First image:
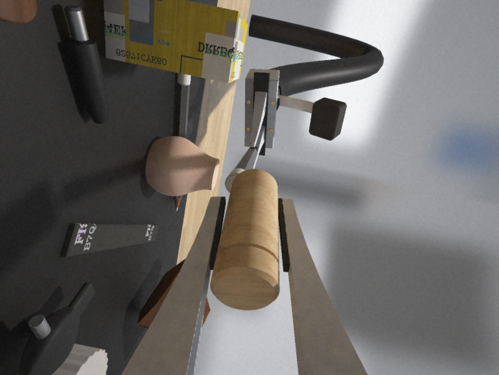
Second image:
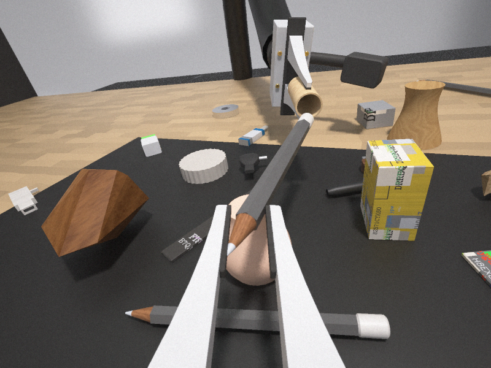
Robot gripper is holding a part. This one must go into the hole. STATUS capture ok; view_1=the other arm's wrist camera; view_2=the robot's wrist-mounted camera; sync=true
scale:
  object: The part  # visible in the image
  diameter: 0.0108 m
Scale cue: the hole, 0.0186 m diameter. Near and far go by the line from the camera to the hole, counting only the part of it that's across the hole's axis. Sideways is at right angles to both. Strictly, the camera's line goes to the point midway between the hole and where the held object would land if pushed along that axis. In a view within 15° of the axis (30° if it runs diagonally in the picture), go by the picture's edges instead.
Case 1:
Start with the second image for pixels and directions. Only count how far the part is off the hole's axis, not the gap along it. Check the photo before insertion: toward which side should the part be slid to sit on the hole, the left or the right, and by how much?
The right, 5.6 mm
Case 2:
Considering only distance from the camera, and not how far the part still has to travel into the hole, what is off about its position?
It is too far from the camera
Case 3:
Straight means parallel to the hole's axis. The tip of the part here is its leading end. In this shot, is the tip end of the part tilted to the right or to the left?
It's tilted to the right.
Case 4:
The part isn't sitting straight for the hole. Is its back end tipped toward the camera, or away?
Toward
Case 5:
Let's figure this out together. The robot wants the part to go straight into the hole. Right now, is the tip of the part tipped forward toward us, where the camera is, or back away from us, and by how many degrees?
Back away from us, 12 degrees.
